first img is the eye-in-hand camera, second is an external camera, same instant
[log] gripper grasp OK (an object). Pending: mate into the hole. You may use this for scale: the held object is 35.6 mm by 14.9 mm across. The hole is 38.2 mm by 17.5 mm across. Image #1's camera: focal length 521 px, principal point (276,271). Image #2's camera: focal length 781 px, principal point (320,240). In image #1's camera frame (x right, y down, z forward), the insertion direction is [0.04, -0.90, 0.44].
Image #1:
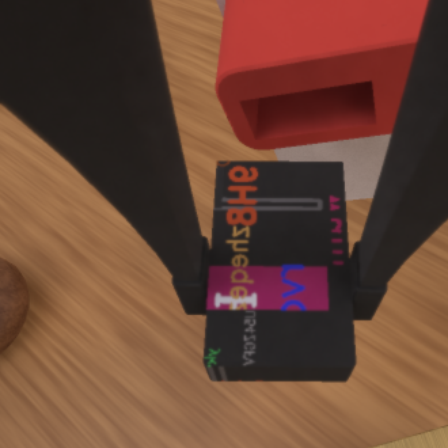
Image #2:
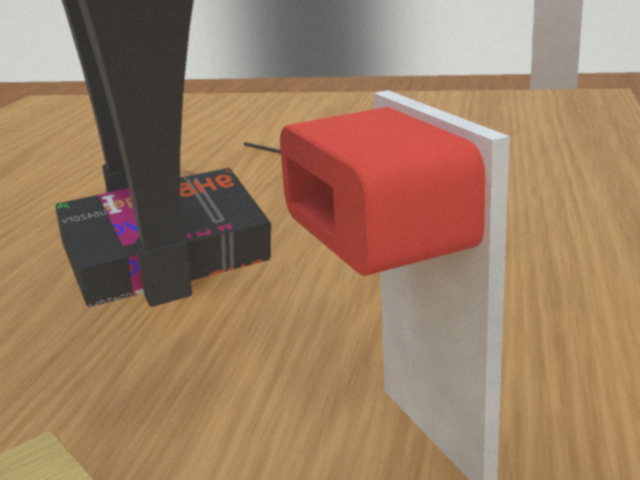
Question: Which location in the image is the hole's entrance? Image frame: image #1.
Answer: (309,112)
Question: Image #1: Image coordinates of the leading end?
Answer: (279,175)
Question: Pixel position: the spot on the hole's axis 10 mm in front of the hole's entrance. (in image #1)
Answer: (308,139)
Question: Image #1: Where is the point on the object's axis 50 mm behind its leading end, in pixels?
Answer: (279,337)
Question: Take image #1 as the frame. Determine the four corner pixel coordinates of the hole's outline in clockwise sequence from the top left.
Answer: (239,101), (372,80), (376,123), (255,140)
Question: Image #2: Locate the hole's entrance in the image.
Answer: (309,195)
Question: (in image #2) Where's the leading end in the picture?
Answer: (250,211)
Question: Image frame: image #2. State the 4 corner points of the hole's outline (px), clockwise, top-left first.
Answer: (286,155), (332,187), (336,240), (290,203)
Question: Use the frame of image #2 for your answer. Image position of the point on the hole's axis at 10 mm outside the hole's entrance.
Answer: (281,202)
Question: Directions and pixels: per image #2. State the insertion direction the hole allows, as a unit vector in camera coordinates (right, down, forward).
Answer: [0.91, -0.22, 0.35]
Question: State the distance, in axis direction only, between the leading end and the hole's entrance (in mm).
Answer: 18 mm
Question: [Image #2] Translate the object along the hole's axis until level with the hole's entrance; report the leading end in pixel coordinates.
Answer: (299,201)
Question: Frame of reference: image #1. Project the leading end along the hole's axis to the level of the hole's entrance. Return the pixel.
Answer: (281,128)
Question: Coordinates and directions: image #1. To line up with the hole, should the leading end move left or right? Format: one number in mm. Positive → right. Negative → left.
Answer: 8
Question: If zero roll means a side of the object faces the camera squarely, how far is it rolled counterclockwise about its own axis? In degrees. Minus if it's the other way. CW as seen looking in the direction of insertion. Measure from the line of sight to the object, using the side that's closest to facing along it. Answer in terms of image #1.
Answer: -0.7
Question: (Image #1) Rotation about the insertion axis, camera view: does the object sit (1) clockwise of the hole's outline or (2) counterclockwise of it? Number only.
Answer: 1
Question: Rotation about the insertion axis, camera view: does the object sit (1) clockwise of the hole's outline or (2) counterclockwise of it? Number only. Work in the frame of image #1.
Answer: 1
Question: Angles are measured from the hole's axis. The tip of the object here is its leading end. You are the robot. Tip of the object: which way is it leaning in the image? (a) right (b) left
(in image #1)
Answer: b
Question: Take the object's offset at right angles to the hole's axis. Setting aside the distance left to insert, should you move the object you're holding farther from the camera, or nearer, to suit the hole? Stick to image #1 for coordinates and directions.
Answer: Nearer
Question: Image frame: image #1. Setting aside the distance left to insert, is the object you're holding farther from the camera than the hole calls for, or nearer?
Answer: Farther
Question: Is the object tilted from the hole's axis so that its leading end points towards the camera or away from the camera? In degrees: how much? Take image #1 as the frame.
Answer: away, 0.5°
